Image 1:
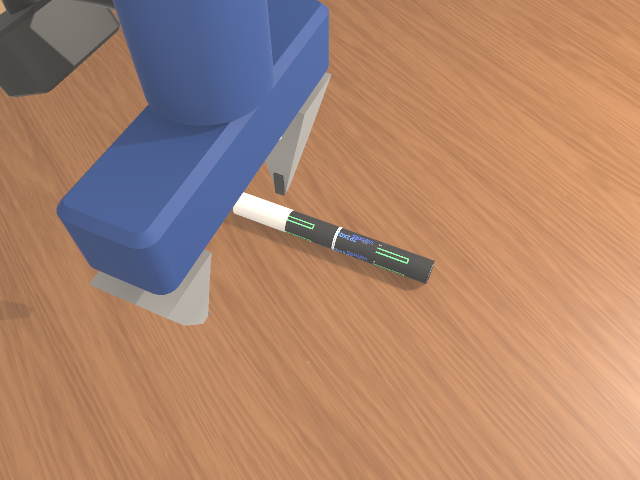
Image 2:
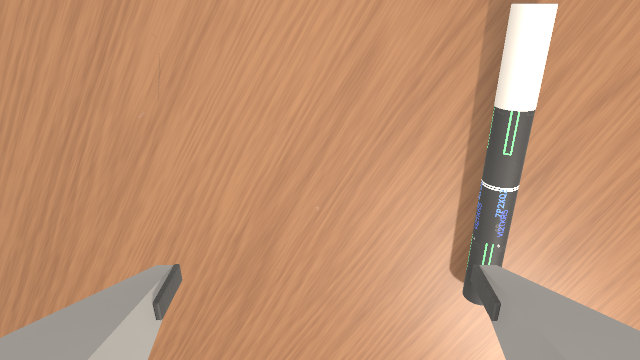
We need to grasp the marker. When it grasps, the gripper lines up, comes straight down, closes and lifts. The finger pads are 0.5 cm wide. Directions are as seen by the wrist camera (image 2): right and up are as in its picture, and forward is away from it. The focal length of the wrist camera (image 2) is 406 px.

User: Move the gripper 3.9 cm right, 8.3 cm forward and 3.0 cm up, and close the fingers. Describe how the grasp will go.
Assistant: A finger hits the marker on the way in.

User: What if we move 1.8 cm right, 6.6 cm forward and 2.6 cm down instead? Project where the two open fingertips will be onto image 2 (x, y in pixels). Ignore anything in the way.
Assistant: (278, 299) and (455, 299)

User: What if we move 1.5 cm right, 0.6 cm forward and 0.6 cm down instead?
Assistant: (243, 290) and (518, 291)

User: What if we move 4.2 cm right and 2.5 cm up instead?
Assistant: (347, 172) and (639, 171)

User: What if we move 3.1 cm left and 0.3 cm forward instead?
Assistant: (68, 268) and (348, 269)

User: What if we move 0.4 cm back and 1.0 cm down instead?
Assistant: (175, 316) and (477, 317)
